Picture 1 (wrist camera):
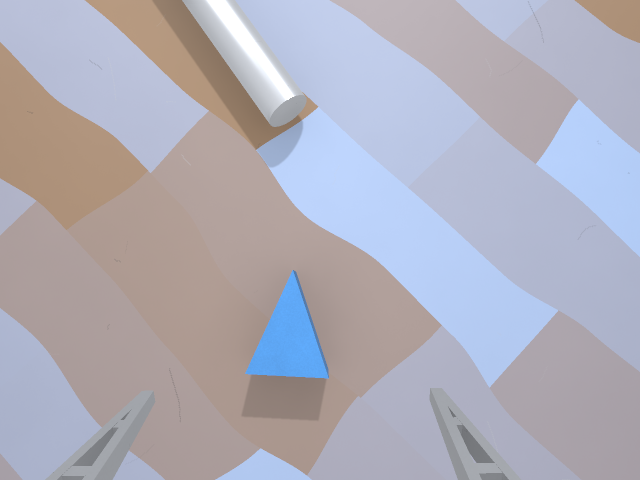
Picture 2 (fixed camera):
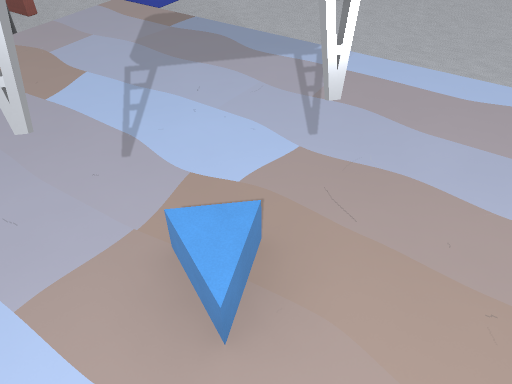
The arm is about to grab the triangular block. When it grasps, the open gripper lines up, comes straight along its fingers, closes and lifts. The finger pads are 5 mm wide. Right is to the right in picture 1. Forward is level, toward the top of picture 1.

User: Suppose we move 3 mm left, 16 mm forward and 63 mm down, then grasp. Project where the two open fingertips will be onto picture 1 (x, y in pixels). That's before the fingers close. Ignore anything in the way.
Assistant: [199, 335] and [391, 333]

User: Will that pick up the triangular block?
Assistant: Yes

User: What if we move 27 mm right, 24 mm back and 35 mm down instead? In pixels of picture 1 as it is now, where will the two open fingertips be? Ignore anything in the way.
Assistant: [241, 429] and [469, 427]

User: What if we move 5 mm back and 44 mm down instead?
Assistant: [192, 383] and [406, 381]

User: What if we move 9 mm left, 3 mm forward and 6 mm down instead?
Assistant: [138, 384] and [402, 381]

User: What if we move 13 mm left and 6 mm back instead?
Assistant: [120, 413] and [396, 410]

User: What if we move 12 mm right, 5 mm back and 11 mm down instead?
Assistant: [194, 402] and [451, 400]

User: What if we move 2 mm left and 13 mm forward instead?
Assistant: [151, 361] and [424, 359]
